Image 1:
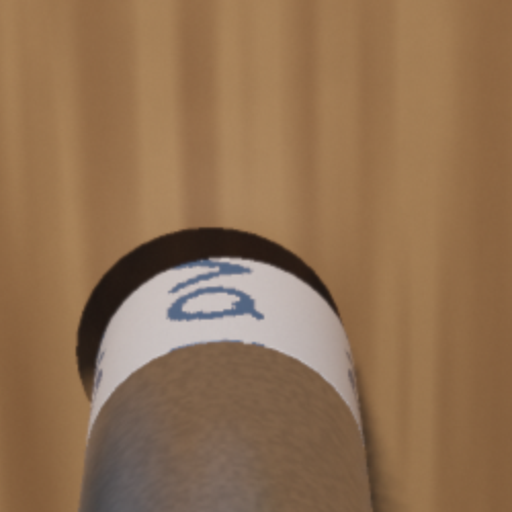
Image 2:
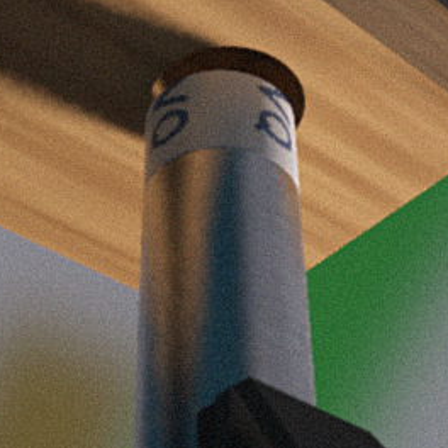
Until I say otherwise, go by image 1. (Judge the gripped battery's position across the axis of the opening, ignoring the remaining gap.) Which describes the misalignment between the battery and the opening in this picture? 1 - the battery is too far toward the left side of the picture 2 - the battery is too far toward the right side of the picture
2
